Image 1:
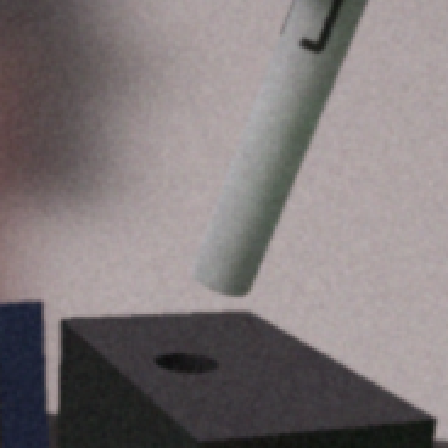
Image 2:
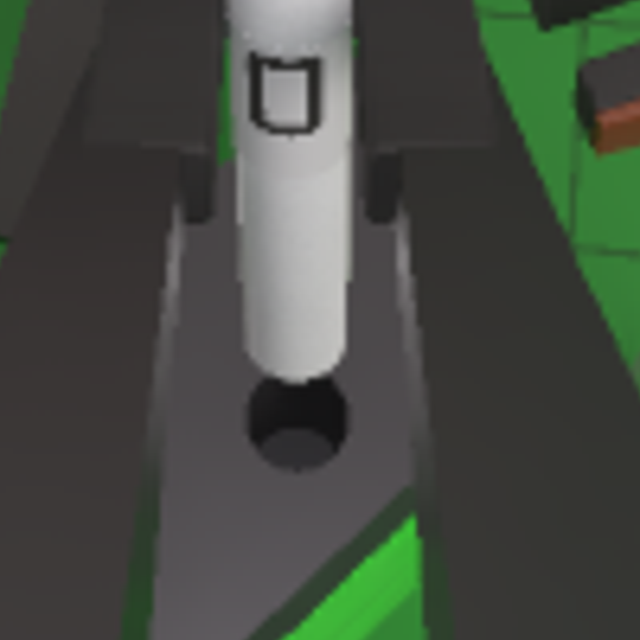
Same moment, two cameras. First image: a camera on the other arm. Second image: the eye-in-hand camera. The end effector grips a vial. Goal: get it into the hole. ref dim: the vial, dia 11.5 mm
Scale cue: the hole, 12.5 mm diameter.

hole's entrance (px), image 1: (186, 363)
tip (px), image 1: (219, 284)
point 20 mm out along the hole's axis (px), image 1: (194, 258)
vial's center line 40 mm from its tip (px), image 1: (303, 70)
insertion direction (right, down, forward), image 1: [-0.07, 0.94, 0.34]
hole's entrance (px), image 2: (297, 418)
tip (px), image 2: (295, 339)
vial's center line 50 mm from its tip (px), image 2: (290, 42)
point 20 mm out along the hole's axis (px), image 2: (298, 375)
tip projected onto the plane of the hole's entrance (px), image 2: (294, 375)
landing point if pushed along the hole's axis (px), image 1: (212, 366)
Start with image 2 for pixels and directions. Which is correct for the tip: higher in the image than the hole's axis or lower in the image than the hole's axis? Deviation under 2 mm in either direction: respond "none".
higher
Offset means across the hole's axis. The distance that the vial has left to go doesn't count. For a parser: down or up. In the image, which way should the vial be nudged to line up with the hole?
down
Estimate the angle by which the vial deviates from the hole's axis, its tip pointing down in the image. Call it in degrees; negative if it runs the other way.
17
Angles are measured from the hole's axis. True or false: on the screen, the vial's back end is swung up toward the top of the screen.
True
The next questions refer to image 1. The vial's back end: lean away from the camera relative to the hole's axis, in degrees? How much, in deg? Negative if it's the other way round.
-4
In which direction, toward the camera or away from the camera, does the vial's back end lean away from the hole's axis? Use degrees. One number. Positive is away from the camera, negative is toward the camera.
-4
